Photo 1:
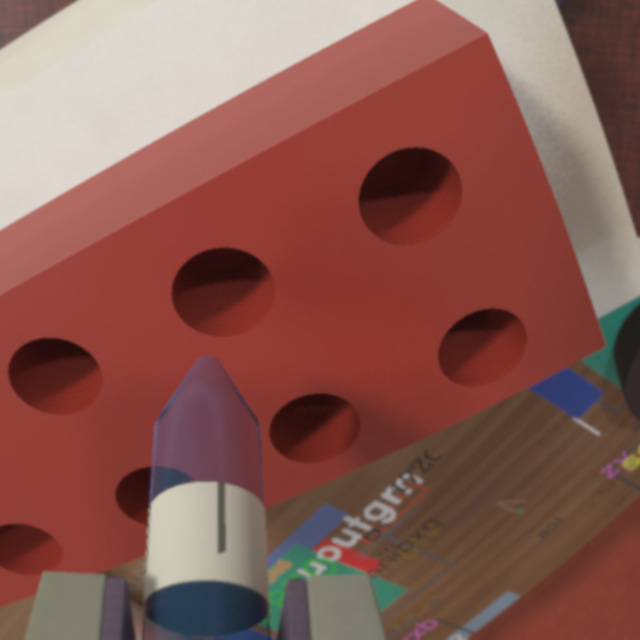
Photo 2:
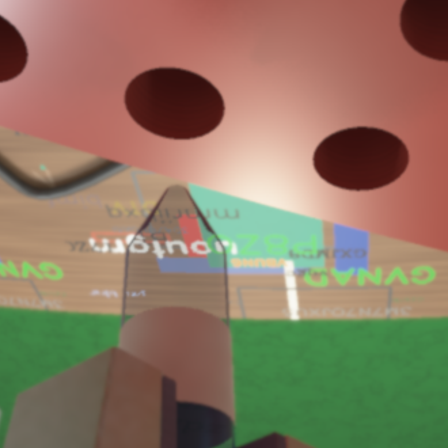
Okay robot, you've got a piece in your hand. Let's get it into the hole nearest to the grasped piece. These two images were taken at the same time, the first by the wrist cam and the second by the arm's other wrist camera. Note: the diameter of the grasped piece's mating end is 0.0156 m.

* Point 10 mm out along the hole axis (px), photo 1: [225, 323]

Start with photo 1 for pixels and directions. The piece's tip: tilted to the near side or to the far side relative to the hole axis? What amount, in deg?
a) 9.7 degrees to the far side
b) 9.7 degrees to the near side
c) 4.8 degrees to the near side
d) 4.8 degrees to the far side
b

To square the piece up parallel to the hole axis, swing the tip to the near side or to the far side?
Far side

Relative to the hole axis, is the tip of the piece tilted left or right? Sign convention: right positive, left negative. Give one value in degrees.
+1.5

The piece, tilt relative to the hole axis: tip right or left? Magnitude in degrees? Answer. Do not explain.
Right, 1.5 degrees
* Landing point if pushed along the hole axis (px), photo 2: [191, 110]
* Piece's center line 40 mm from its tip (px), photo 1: [206, 584]
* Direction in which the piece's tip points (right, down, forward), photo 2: [-0.01, -0.59, 0.81]

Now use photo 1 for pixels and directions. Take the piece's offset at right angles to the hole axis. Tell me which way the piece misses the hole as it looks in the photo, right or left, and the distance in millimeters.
Left, 3.1 millimeters

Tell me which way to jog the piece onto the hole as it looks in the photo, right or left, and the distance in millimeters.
Right, 3.1 millimeters
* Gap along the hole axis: 19.5 mm
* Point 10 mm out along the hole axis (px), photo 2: [165, 145]
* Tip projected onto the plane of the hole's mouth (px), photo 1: [206, 301]
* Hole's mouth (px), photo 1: [223, 293]
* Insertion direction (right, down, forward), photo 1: [-0.03, -0.44, 0.90]
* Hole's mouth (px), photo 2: [174, 105]
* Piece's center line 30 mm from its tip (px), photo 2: [175, 343]

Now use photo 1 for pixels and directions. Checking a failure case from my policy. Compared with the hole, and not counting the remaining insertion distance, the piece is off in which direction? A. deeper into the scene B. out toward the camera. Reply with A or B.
A

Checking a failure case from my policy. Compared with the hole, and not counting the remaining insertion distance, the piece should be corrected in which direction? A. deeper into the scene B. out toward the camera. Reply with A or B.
B
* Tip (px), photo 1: [208, 364]
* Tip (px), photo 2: [176, 193]
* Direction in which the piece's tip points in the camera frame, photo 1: [-0.01, -0.59, 0.81]

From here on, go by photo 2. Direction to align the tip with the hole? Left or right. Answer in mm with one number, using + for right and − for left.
-3.4
